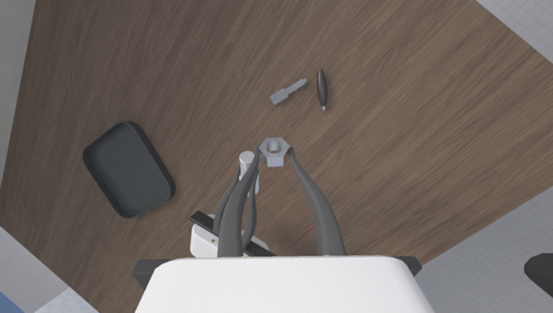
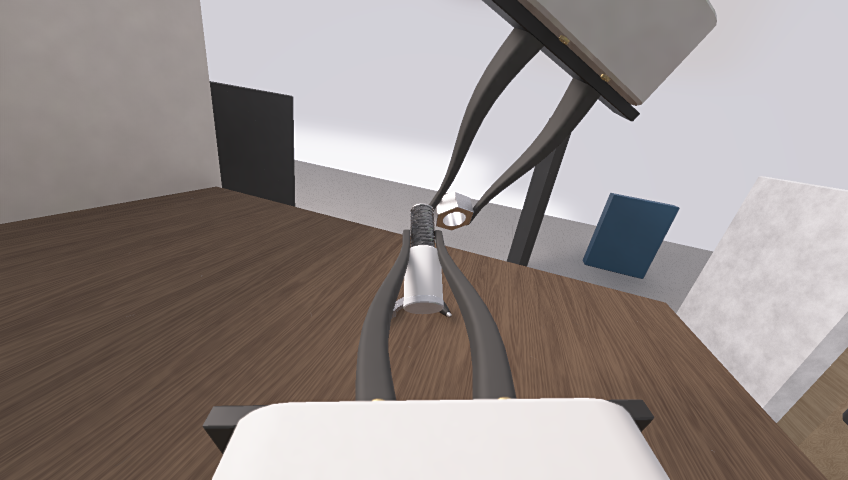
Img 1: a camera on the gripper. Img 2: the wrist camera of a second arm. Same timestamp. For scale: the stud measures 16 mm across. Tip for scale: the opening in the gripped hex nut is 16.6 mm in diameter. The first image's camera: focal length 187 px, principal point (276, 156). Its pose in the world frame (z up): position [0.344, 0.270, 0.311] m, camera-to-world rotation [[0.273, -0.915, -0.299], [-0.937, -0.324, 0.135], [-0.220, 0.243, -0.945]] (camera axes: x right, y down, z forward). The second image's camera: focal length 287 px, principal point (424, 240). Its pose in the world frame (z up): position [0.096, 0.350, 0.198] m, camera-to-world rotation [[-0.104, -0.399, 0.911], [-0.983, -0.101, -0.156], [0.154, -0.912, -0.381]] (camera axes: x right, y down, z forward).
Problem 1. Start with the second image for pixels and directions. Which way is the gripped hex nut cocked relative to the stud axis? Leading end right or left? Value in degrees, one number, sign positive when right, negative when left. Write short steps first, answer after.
Leading end at (454, 219)
10 mm back along its center line: (451, 208)
If it were straight, that would be at (453, 208)
The difference has a component of 1.5 px left
At about 1.36 px/mm, that's 1.5 / 1.36 = 1.1 mm
Its tail end leans asin(1.1 / 10) = 6° that way, so its leading end points right
Answer: 6
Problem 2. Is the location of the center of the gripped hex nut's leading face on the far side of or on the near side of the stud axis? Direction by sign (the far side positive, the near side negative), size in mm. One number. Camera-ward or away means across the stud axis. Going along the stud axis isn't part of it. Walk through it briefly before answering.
The second image: leading end at (454, 219), stud at (422, 210)
The first image: leading end at (274, 156), stud at (247, 156)
Let g be the gap along the axis, d the offset away from the second image's camera, and s the offset to the right in the second image
s ≈ 22.1 mm
In the second image it looks -7.0 mm out along the axis: 0.8 g - 0.6 d + 0.04 s = -7.0
In the first image it looks -2.0 mm out along the axis: 0.61 g + 0.57 d - 0.55 s = -2.0
Solving: g = 1.9 mm, d = 15.7 mm
Answer: 15.7
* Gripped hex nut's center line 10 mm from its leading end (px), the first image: (274, 149)
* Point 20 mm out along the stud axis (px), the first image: (246, 143)
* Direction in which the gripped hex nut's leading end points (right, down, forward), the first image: [0.02, 0.66, 0.75]
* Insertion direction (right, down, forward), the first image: [-0.07, 0.60, 0.79]
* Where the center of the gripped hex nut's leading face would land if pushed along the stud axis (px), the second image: (454, 221)
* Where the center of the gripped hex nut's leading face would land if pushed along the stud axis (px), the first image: (274, 157)
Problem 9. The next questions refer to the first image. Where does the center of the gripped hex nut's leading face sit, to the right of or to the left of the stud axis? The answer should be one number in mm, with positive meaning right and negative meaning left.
27.2
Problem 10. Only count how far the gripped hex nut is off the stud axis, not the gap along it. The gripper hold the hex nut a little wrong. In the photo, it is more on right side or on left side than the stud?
Right side
